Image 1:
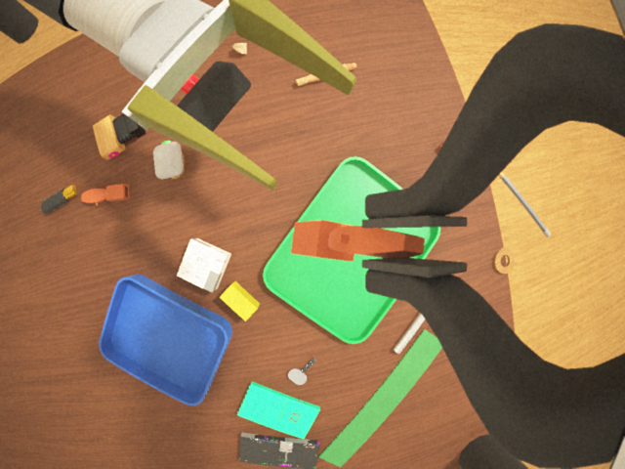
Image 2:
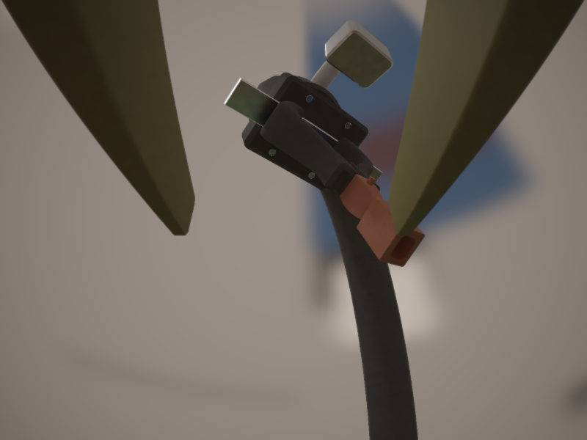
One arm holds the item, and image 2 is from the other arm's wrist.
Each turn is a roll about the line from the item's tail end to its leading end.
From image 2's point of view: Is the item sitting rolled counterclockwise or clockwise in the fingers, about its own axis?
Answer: counterclockwise
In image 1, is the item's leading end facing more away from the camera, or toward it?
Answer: away
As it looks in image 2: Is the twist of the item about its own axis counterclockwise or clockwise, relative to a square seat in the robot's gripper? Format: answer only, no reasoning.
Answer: counterclockwise
